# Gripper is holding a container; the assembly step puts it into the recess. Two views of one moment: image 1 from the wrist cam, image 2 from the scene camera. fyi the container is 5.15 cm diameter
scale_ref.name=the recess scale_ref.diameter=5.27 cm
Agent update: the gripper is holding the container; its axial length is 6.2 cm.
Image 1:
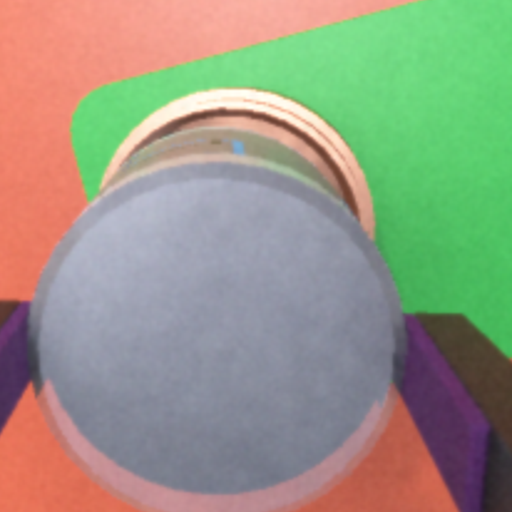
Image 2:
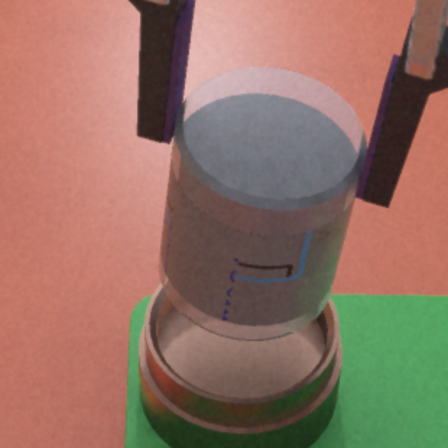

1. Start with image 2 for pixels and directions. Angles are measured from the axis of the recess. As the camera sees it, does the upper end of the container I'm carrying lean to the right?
Yes
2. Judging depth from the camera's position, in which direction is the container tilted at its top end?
Toward the camera's position
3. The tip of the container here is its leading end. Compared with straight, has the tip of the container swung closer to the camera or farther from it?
farther
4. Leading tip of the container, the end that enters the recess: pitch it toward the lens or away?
Toward the lens
